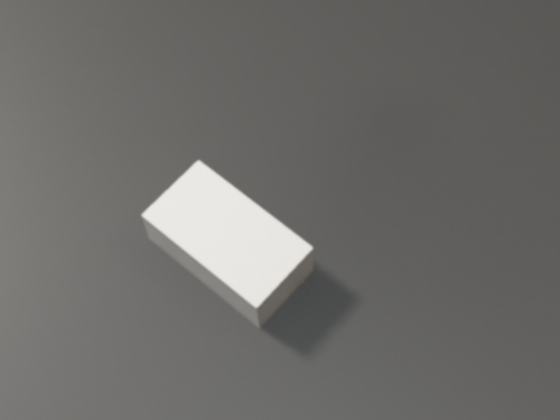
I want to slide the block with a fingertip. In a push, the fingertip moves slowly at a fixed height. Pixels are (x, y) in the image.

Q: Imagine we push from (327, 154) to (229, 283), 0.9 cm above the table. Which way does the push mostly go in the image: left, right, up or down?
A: down

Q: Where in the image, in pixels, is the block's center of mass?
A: (228, 242)

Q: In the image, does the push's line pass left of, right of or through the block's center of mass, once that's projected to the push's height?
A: Right of it

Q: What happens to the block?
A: It slides, and turns clockwise by about 55° (seen from above).
